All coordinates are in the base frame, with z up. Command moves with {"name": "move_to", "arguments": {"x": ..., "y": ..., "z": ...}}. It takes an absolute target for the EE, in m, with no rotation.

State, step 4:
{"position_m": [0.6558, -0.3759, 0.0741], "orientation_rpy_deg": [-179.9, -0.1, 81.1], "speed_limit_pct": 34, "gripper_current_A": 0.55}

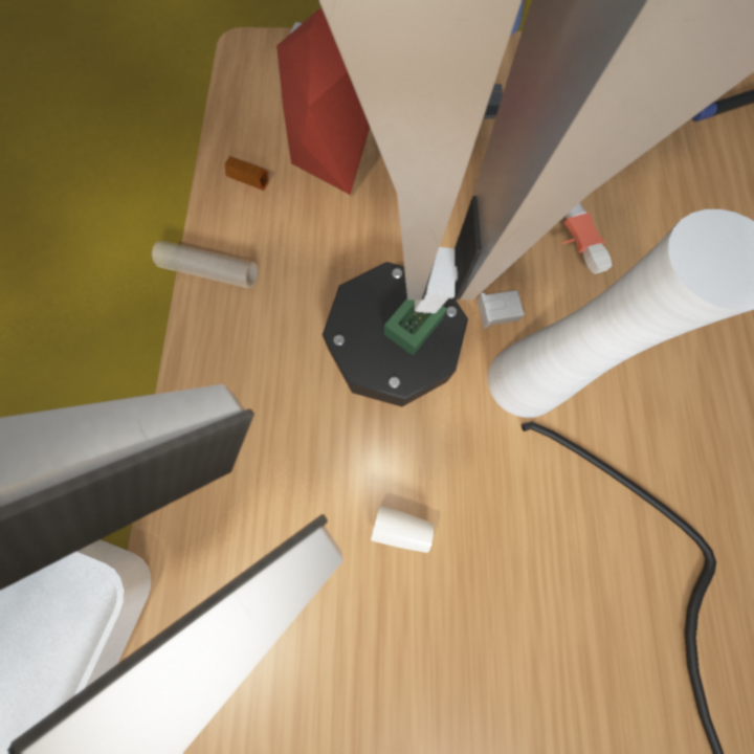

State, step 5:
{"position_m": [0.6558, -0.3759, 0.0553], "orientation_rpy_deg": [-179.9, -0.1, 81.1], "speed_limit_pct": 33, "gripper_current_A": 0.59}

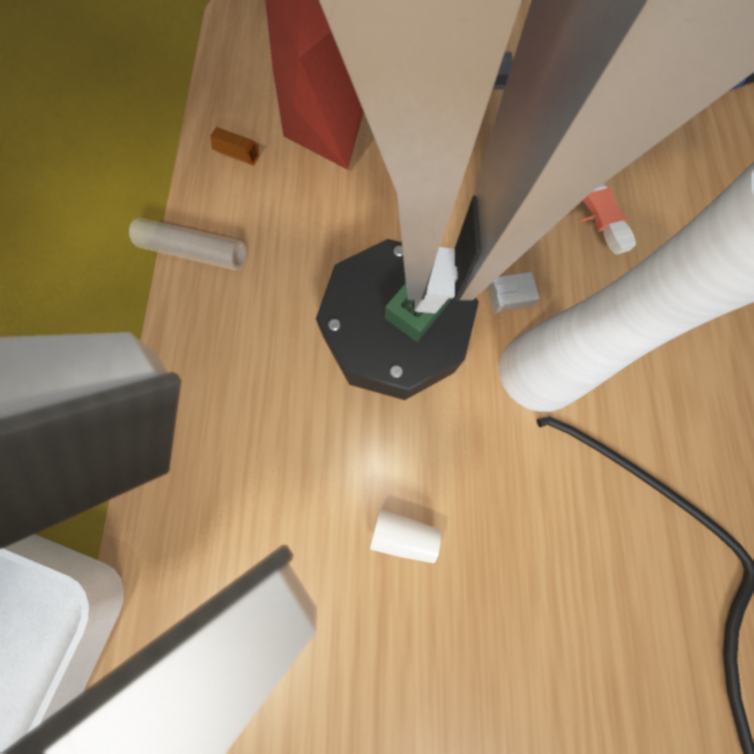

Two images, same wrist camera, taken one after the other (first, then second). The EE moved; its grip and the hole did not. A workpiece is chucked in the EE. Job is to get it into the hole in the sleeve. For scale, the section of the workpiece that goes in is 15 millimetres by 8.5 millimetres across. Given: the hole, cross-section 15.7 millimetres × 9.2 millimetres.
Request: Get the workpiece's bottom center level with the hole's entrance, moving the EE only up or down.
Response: {"name": "move_to", "arguments": {"x": 0.6558, "y": -0.3759, "z": 0.0491}}
